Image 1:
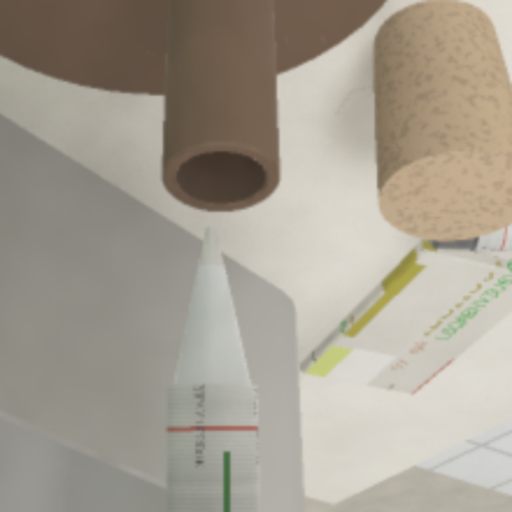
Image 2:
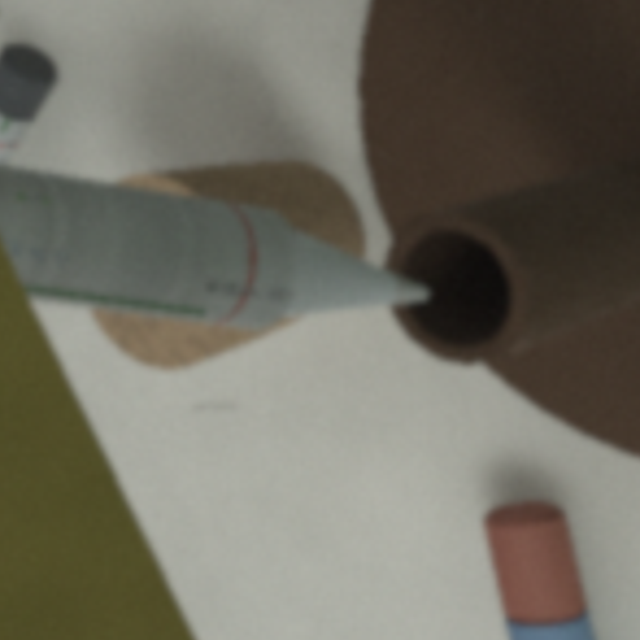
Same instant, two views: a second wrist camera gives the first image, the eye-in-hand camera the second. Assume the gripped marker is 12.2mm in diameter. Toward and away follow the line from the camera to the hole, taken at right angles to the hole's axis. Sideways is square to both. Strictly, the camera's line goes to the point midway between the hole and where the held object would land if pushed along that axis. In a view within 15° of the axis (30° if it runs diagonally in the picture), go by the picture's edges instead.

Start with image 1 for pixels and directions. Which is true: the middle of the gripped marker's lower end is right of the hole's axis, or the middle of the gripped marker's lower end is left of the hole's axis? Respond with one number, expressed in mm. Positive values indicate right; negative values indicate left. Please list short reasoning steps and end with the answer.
Leading end at (210, 227), hole at (221, 180)
Gap along the axis ≈ 8.4 mm
Pushed straight in, it lands at (211, 178)
Its miss has a component of 10.1 px left
Scale that way ≈ 7.01 px/mm
Offset = 10.1 / 7.01 = 1.4 mm
=> -1.4

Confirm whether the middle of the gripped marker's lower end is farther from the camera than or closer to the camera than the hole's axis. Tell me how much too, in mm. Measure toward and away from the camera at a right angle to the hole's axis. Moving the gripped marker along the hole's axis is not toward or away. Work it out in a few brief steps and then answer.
Image 1: leading end at (210, 227), hole at (221, 180)
Image 2: leading end at (424, 293), hole at (452, 288)
Let g be the gap along the axis, d the offset away from image 1's camera, and s the offset to the right in image 1
s ≈ -1.4 mm
In image 1 it looks 6.6 mm out along the axis: 0.81 g + 0.59 d = 6.6
In image 2 it looks -0.4 mm across the axis (down is positive): -0.86 d + 0.5 s = -0.4
Solving: g = 8.4 mm, d = -0.3 mm
=> closer, 0.3 mm

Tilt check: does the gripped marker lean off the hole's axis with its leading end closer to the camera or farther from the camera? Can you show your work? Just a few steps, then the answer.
If it were straight, the gripped marker would be seen about 56° from end-on
It's seen about 80° from end-on
Its rear end leans 80 - 56 = 24° farther from the camera, so its leading end points closer to the camera
=> closer

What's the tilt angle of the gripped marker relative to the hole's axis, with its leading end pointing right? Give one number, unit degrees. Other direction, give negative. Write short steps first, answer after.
Leading end at (210, 227)
30 mm back along its center line: (212, 452)
If it were straight, that would be at (210, 431)
The difference has a component of 2.0 px right
At about 7.84 px/mm, that's 2.0 / 7.84 = 0.3 mm
Its rear end leans asin(0.3 / 30) = 1° that way, so its leading end points left
=> -1
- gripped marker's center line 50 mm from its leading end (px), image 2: (15, 232)
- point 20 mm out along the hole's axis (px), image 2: (357, 320)
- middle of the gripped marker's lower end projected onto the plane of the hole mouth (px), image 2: (462, 280)
